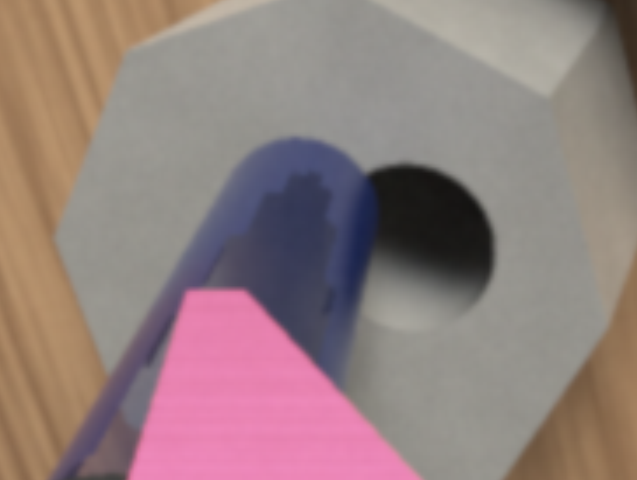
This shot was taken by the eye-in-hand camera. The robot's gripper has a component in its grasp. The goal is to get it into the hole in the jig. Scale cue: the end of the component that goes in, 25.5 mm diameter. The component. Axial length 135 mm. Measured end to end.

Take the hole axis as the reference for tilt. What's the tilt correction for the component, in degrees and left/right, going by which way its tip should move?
11.8° right
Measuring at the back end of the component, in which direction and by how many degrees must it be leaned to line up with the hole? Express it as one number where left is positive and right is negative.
+11.8°
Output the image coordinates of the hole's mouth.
(408,249)
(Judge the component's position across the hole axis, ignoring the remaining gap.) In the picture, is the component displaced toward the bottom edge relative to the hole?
No
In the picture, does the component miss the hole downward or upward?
It misses upward in the picture.
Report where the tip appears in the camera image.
(297,216)
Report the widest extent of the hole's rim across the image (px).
174 px
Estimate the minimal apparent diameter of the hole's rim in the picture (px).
163 px
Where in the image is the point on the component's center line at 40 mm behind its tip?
(267,295)
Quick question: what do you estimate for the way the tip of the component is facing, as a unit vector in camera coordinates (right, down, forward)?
[0.19, -0.44, 0.88]
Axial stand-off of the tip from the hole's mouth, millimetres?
2.6 mm
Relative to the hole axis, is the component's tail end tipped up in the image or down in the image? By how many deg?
up, 3.4 degrees
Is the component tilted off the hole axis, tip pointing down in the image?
yes
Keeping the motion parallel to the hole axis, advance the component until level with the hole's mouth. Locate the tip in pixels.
(302,211)
